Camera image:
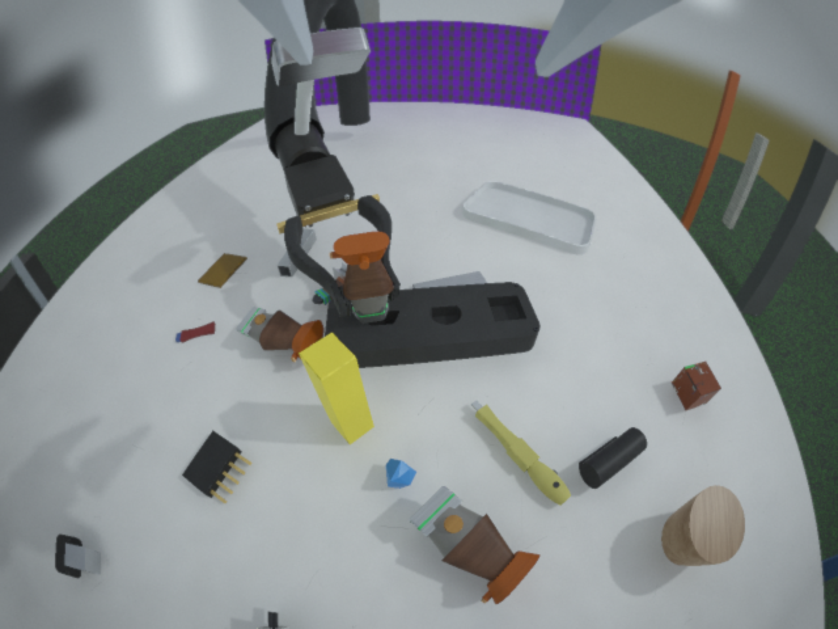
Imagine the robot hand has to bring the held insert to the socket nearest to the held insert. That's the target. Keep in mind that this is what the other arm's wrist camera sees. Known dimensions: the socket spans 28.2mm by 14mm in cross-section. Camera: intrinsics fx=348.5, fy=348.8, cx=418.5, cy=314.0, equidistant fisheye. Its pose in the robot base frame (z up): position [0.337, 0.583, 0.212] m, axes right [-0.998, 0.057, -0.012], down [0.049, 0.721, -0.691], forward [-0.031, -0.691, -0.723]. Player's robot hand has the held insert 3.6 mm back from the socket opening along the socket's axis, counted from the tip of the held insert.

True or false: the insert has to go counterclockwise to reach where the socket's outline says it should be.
False.
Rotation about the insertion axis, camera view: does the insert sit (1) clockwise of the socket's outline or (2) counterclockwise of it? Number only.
2
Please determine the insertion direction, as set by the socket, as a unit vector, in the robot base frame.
[0.00, 0.00, -1.00]
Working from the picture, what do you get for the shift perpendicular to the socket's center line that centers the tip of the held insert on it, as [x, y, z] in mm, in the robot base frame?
[-7.0, -0.5, 0.0]
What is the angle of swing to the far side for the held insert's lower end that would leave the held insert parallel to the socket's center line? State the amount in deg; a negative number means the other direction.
0
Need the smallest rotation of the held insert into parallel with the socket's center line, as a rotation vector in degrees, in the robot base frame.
[0, 0, 0]
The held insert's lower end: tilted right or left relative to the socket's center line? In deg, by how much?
0 degrees
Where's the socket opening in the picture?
(381, 318)
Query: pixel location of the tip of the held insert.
(371, 315)
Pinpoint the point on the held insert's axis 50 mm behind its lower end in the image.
(364, 263)
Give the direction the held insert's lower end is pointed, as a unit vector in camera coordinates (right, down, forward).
[0.01, 0.69, 0.72]
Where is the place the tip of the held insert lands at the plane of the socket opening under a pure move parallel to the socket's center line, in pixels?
(372, 319)
